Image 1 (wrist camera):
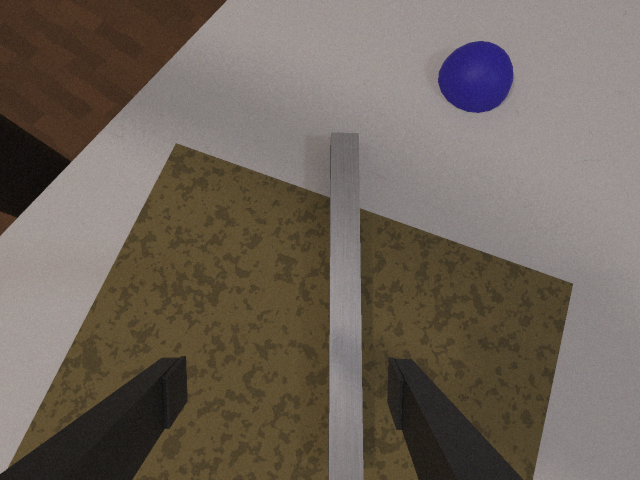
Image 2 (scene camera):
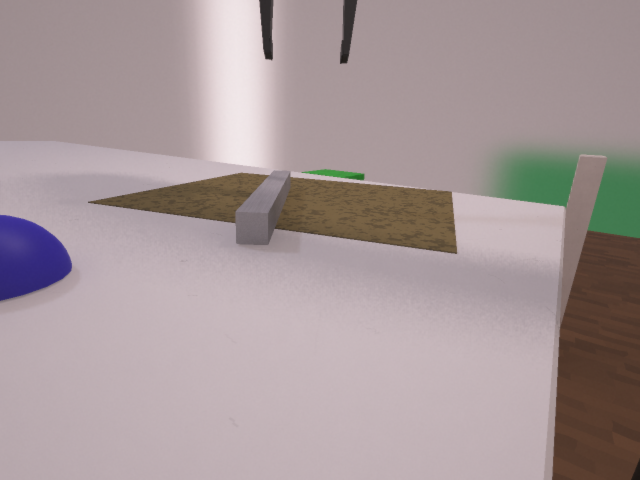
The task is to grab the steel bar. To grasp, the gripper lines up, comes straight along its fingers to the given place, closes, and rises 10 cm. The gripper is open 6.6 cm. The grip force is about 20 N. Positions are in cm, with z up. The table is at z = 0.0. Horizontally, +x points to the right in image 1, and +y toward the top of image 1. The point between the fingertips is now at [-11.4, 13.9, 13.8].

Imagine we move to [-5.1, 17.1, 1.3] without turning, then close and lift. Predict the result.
A finger hits the steel bar on the way in.

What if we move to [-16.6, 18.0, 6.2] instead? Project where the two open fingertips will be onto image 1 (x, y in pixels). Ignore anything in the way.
[147, 283] and [265, 284]

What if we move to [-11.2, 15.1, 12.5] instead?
[207, 339] and [384, 340]

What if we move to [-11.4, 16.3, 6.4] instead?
[238, 313] and [360, 314]
